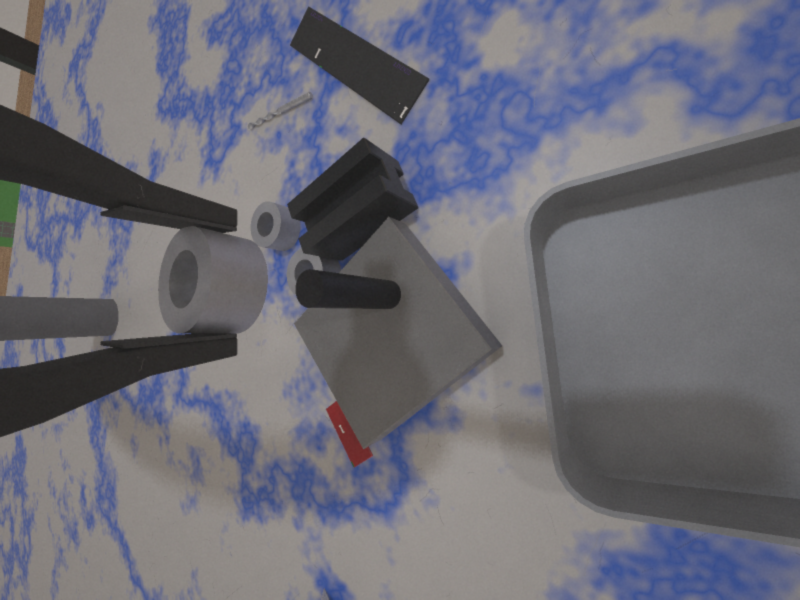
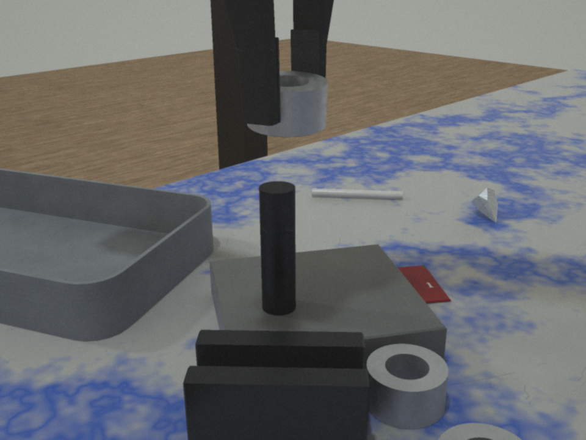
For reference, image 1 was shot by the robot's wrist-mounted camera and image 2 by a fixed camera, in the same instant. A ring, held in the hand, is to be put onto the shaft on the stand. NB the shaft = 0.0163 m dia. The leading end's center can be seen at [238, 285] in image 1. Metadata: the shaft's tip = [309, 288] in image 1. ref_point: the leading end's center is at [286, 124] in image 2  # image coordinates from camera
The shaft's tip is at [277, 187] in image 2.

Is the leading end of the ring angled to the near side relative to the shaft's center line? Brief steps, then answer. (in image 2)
If it were straight, the ring would be seen about 76° from end-on
It's seen about 72° from end-on
Its back end leans 76 - 72 = 4° to the near side, so its leading end points to the far side
Answer: No
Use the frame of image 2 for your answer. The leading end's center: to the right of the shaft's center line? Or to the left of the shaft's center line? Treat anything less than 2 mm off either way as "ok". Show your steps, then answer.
Leading end at [286, 124], shaft at [277, 187]
Gap along the axis ≈ 29.1 mm
Pushed straight on, it lands at [287, 188]
Its miss has a component of 10.3 px right
Scale that way ≈ 2.24 px/mm
Offset = 10.3 / 2.24 = 4.6 mm
Answer: Right
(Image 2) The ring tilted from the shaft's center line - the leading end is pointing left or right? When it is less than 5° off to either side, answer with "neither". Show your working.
Leading end at [286, 124]
10 mm back along its center line: [286, 101]
If it were straight, that would be at [286, 100]
The difference has a component of 0.5 px right
At about 2.37 px/mm, that's 0.5 / 2.37 = 0.2 mm
Its back end leans asin(0.2 / 10) = 1° that way, so its leading end points left
Answer: neither
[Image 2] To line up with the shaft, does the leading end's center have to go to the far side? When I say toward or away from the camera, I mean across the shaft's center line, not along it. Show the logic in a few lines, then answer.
Image 2: leading end at [286, 124], shaft at [277, 187]
Image 1: leading end at [238, 285], shaft at [309, 288]
Let g be the gap along the axis, d the offset away from image 2's camera, and s the offset to the right in image 2
s ≈ 4.6 mm
In image 2 it looks 26.8 mm out along the axis: 0.94 g + 0.34 d = 26.8
In image 1 it looks 1.0 mm across the axis (down is positive): 0.84 d + 0.55 s = 1.0
Solving: g = 29.2 mm, d = -1.8 mm
Answer: Yes
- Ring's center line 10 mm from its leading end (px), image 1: [210, 282]
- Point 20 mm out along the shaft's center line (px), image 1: [269, 285]
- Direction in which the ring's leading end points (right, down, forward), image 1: [0.56, 0.08, 0.83]
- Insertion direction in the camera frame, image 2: [0.01, 0.92, 0.39]
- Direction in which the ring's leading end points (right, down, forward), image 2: [-0.01, 0.89, 0.45]
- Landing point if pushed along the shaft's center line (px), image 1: [300, 290]
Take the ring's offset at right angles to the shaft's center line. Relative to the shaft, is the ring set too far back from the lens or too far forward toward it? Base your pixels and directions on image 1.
Too far back from the lens, 4.8 mm.
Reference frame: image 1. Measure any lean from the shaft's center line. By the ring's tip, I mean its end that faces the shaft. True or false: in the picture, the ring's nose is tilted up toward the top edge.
False
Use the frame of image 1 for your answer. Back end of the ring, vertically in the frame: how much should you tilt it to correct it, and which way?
3°, down
